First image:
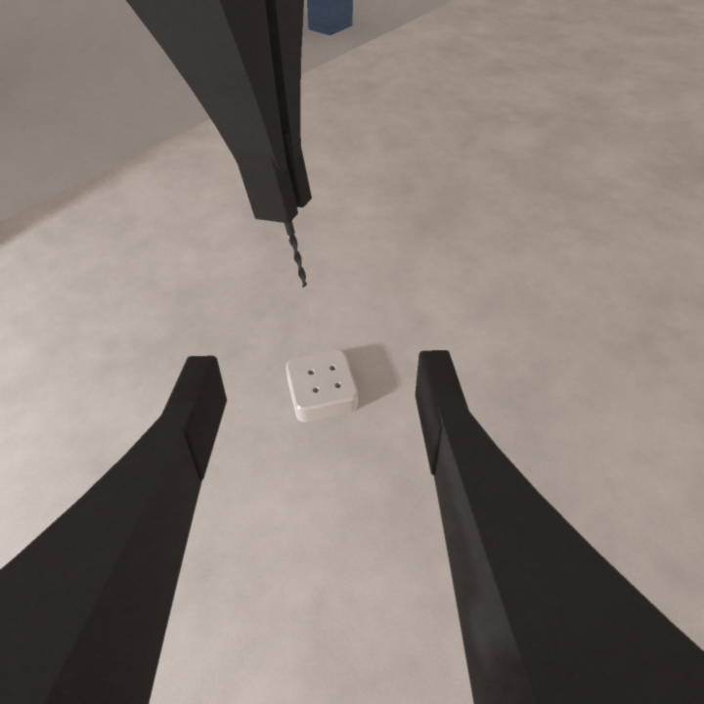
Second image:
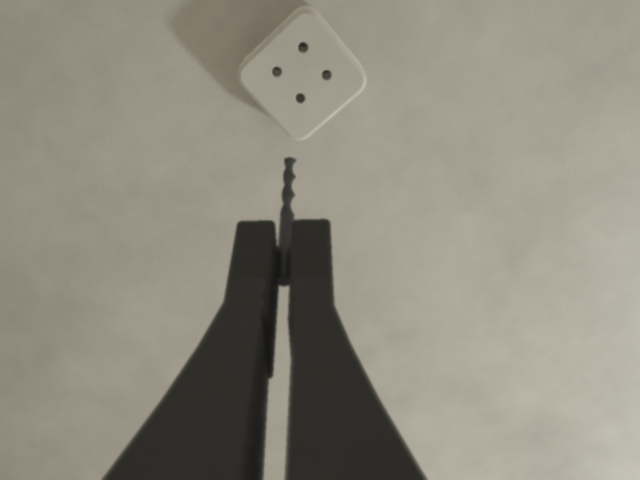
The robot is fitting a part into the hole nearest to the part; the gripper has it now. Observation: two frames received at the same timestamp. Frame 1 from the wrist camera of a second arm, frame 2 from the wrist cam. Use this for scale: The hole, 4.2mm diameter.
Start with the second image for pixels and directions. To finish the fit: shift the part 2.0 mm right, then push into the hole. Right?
Not yet. Swing the part's back end 10° toward the top of the picture, pivoting on its leading end. Then make that move, and slide it straight in.
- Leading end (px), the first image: [304, 285]
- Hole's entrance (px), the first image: [311, 372]
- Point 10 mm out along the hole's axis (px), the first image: [310, 362]
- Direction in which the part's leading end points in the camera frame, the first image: [0.15, 0.65, 0.74]
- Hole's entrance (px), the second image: [300, 98]
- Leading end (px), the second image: [290, 159]
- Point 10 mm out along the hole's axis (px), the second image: [299, 104]
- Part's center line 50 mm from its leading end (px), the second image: [284, 263]
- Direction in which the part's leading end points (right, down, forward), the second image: [-0.01, -0.61, 0.80]
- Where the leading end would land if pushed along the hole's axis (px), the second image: [295, 99]
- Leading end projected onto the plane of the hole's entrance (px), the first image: [311, 369]
